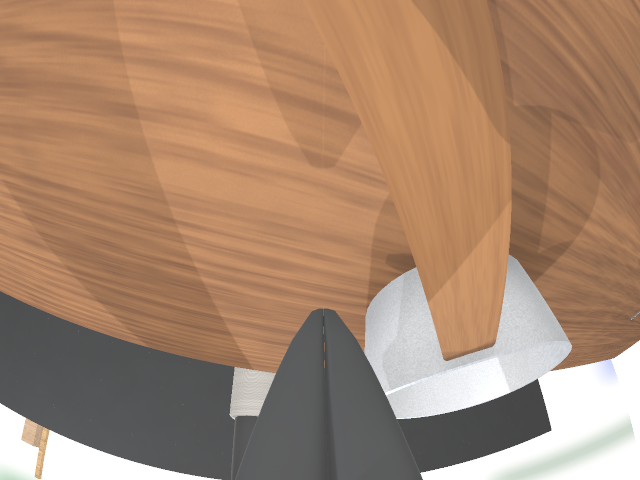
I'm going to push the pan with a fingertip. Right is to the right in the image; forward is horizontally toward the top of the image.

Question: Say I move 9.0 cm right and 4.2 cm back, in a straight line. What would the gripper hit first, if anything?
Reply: The pan

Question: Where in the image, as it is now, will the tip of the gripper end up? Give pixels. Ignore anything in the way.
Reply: (482, 339)

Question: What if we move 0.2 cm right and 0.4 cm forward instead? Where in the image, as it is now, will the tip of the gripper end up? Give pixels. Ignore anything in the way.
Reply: (327, 306)

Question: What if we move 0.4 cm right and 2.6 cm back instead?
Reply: (331, 341)

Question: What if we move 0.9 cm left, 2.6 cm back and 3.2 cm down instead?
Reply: (303, 284)

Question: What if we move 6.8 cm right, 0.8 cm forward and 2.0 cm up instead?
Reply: (505, 333)

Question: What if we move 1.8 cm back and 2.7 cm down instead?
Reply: (321, 283)

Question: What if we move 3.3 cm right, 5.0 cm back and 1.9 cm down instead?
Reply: (379, 326)

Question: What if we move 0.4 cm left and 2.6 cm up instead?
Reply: (312, 376)
